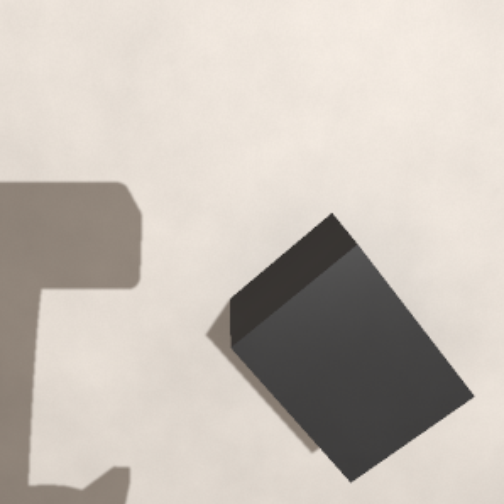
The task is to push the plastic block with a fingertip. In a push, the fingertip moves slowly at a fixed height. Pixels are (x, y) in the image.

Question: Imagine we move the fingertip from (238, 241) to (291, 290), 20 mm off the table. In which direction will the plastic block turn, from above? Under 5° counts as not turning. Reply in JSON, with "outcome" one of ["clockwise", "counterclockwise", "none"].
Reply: {"outcome": "none"}
